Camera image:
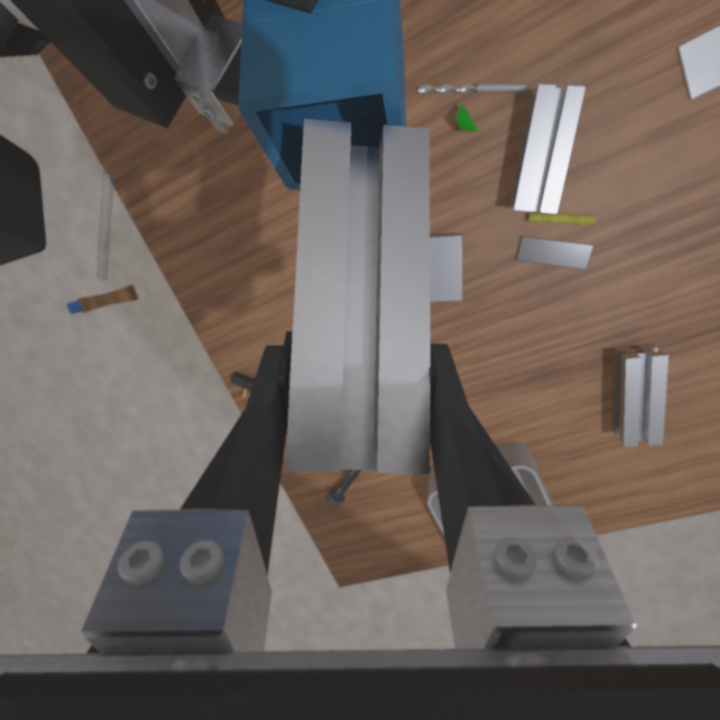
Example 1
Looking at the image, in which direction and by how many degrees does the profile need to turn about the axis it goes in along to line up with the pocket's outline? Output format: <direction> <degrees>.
counterclockwise 15
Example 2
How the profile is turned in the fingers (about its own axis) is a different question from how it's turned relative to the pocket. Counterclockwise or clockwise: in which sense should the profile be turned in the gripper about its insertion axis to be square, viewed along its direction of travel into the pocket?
Counterclockwise
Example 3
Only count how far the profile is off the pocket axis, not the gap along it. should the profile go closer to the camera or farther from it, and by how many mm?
closer to the camera, 2.9 mm
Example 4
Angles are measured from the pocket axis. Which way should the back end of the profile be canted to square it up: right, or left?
It should be canted right.
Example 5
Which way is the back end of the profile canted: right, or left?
It's canted left.
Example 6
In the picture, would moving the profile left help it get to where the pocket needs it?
Yes
